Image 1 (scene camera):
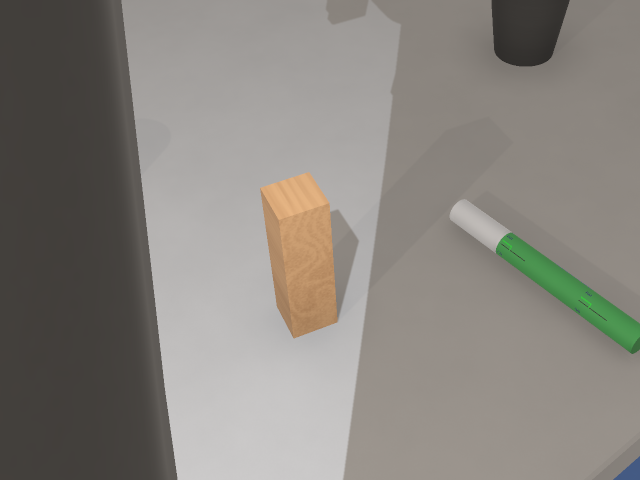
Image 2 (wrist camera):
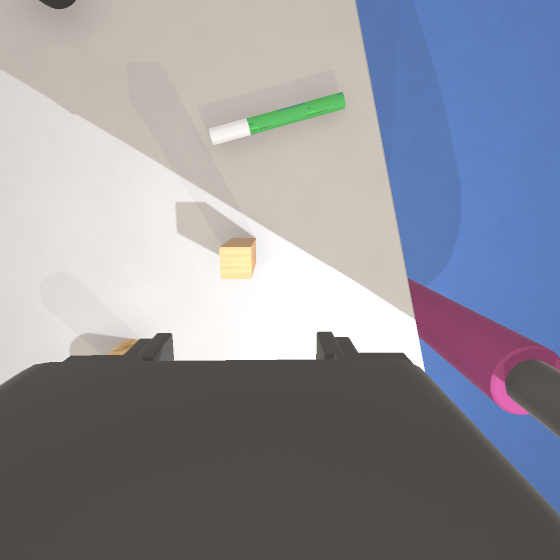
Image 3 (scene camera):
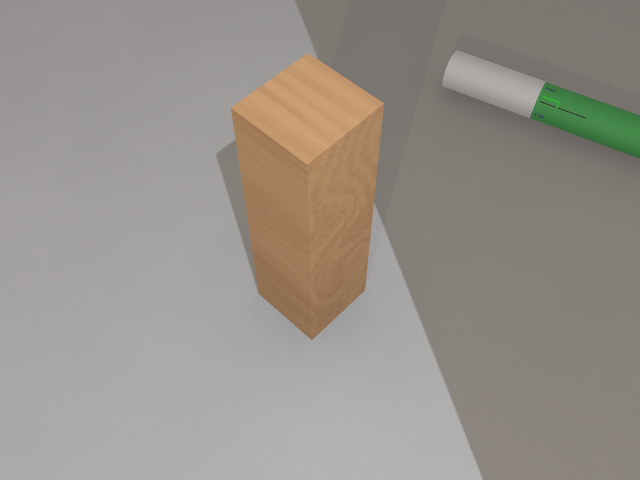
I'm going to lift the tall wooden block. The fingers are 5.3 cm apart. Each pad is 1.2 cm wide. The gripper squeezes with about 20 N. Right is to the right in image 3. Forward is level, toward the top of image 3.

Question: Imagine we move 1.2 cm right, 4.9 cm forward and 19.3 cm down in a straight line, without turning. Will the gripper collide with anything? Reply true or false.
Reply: false
